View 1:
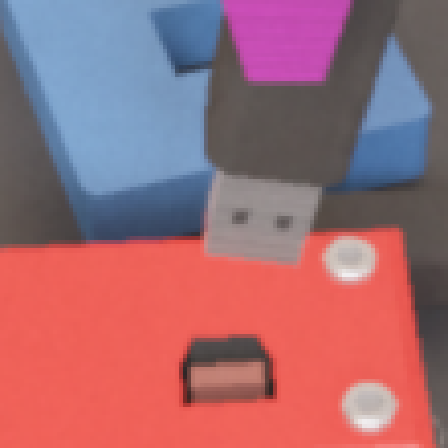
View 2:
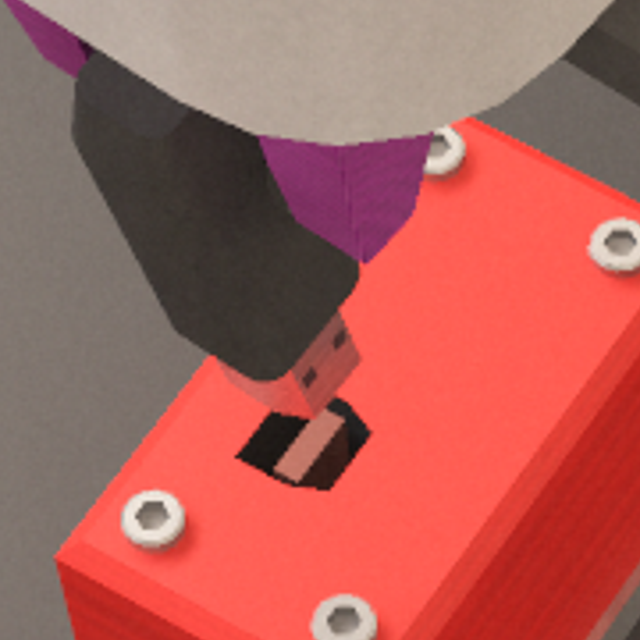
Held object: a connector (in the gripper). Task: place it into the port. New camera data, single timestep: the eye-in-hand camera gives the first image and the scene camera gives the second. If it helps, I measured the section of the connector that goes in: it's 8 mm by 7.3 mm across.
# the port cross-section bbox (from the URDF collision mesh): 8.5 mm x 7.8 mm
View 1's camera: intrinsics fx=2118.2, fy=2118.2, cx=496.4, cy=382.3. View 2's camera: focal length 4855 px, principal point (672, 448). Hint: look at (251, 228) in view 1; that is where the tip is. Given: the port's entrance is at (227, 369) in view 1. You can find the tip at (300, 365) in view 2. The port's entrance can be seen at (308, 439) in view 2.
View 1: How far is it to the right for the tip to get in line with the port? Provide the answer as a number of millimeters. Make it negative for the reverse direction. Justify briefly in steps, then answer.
Tip at (251, 228), port at (227, 369)
Gap along the axis ≈ 16.2 mm
Pushed straight in, it lands at (252, 346)
Its miss has a component of 25.6 px to the right
Scale that way ≈ 11.14 px/mm
Offset = 25.6 / 11.14 = 2.3 mm
Answer: -2.3
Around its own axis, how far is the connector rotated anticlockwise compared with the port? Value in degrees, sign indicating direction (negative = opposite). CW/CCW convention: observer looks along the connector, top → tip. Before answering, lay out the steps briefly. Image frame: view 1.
Across its tip, its midline runs from (204, 222) to (298, 234)
Matched to the port, that would run from (204, 226) to (298, 231)
So it's rolled about 5° clockwise
Answer: -5
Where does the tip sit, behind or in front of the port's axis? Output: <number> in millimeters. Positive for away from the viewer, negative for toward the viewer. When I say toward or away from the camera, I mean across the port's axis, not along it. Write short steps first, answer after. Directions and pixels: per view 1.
View 1: tip at (251, 228), port at (227, 369)
View 2: tip at (300, 365), port at (308, 439)
Let g be the gap along the axis, d the offset away from view 1's camera, and s the offset to the right in view 1
s ≈ 2.3 mm
In view 1 it looks 11.9 mm out along the axis: 0.61 g + 0.79 d - 0.01 s = 11.9
In view 2 it looks 5.3 mm out along the axis: 0.51 g - 0.6 d - 0.62 s = 5.3
Solving: g = 16.2 mm, d = 2.6 mm
Answer: 2.6
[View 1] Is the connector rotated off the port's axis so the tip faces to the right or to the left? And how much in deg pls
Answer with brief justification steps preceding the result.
Tip at (251, 228)
10 mm back along its center line: (271, 151)
If it were straight, that would be at (251, 147)
The difference has a component of 20.3 px to the right
At about 12.41 px/mm, that's 20.3 / 12.41 = 1.6 mm
Its top leans asin(1.6 / 10) = 9° that way, so its tip points to the left
Answer: left, 9°
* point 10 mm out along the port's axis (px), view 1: (225, 298)
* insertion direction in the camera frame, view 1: [-0.09, 0.60, 0.79]
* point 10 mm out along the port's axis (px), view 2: (298, 370)
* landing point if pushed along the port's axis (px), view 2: (316, 477)
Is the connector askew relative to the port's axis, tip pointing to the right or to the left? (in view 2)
right
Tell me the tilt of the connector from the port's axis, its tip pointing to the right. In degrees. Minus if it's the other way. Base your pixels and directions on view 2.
8
